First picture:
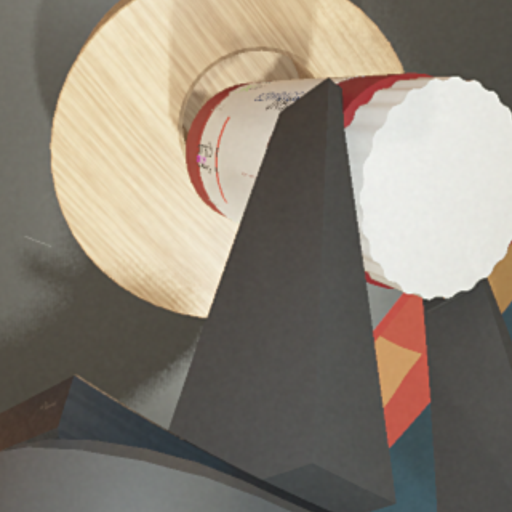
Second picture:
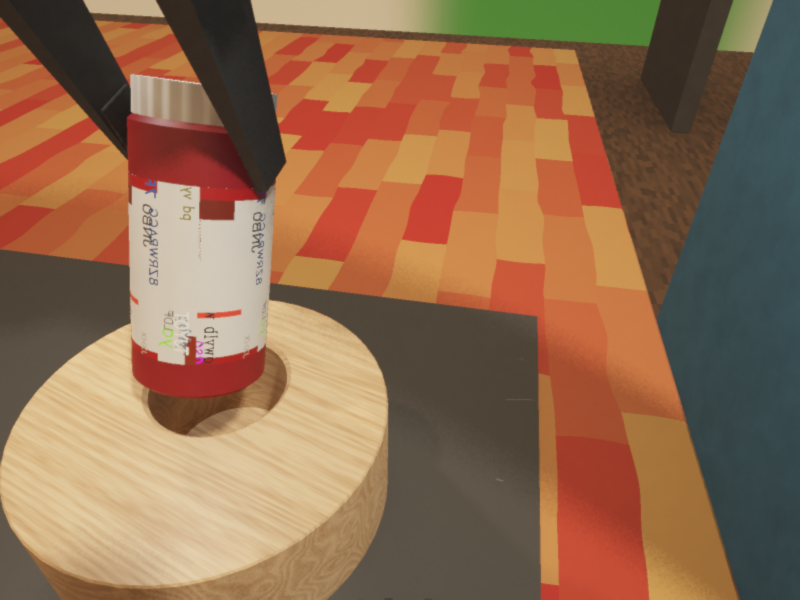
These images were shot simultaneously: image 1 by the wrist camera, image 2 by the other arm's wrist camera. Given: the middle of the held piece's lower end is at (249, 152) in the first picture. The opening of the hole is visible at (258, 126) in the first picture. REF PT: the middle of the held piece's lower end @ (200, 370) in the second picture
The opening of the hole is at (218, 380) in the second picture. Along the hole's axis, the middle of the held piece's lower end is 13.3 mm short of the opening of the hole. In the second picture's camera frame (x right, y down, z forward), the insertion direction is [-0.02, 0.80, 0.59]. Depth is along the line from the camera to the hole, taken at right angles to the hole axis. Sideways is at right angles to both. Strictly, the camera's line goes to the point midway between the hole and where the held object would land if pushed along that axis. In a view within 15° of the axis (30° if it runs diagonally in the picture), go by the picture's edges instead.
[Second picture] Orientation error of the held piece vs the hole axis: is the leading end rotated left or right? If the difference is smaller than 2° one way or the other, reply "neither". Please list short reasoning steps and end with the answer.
Leading end at (200, 370)
50 mm back along its center line: (203, 253)
If it were straight, that would be at (173, 269)
The difference has a component of 33.0 px right
At about 2.85 px/mm, that's 33.0 / 2.85 = 11.6 mm
Its back end leans asin(11.6 / 50) = 13° that way, so its leading end points left
So: Left
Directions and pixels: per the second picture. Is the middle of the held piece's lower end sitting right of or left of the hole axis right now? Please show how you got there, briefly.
Leading end at (200, 370), hole at (218, 380)
Gap along the axis ≈ 13.3 mm
Pushed straight in, it lands at (206, 392)
Its miss has a component of 14.4 px left
Scale that way ≈ 2.47 px/mm
Offset = 14.4 / 2.47 = 5.8 mm
So: Left
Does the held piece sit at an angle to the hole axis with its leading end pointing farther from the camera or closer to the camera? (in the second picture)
Closer
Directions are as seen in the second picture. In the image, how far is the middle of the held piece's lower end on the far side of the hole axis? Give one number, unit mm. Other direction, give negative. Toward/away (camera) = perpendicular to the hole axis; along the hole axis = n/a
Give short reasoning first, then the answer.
The second picture: leading end at (200, 370), hole at (218, 380)
The first picture: leading end at (249, 152), hole at (258, 126)
Let g be the gap along the axis, d the offset away from the second picture's camera, and s the offset to the right in the second picture
s ≈ -5.8 mm
In the second picture it looks 6.0 mm out along the axis: 0.73 g + 0.68 d + 0.01 s = 6.0
In the first picture it looks 6.2 mm out along the axis: 0.35 g - 0.8 d + 0.48 s = 6.2
Solving: g = 13.3 mm, d = -5.4 mm
So: -5.4
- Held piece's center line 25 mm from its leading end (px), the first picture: (278, 157)
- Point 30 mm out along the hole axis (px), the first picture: (274, 152)
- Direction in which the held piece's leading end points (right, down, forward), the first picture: [-0.50, -0.02, 0.87]
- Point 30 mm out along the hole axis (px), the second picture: (205, 327)
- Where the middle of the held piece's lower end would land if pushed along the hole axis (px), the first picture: (243, 140)
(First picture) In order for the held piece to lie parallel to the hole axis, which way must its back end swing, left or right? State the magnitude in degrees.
18° left
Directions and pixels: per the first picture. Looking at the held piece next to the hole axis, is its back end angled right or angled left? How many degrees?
18° right
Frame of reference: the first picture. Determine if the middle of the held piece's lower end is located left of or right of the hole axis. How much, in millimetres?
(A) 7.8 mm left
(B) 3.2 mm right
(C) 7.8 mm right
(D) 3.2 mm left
A
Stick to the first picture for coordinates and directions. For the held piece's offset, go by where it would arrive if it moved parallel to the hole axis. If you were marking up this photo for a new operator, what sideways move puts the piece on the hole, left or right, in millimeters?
Right, 7.8 mm
